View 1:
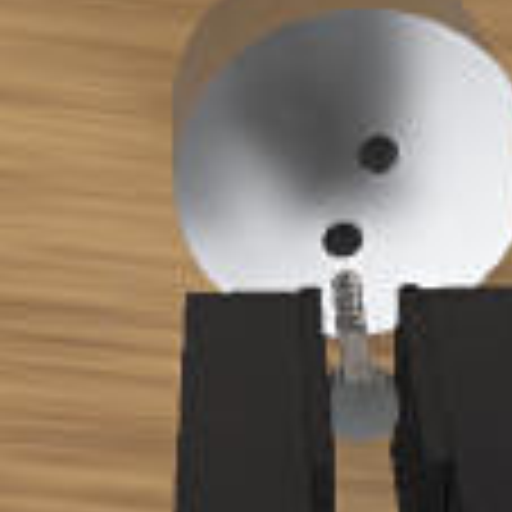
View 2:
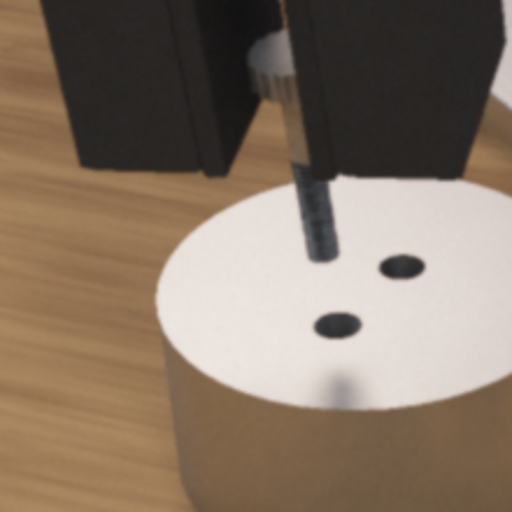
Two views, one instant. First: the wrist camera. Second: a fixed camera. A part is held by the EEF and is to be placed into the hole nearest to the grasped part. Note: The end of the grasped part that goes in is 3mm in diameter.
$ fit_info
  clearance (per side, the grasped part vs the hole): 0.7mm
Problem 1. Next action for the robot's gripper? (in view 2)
Tilt the part's rear end 4° right and 2° away from the camera, pivoting on its tip. Shift the part 0.7 mm right. Then guide it straight in.
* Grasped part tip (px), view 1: [345, 281]
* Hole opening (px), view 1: [343, 240]
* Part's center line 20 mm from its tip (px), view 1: [361, 411]
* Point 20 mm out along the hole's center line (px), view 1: [369, 347]
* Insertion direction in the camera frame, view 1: [-0.08, -0.42, 0.90]
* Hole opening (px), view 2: [337, 325]
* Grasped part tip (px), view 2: [323, 255]
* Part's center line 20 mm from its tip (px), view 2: [290, 52]
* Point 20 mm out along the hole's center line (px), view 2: [322, 126]
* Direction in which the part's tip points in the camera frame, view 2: [0.09, 0.75, 0.65]
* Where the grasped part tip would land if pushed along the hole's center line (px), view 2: [329, 327]
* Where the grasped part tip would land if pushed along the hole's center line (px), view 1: [337, 244]
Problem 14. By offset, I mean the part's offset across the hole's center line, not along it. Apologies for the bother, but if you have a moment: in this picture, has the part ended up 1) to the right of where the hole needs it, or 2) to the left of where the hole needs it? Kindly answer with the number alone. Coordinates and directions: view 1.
2
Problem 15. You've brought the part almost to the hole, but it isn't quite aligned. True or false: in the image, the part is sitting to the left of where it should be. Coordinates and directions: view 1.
True
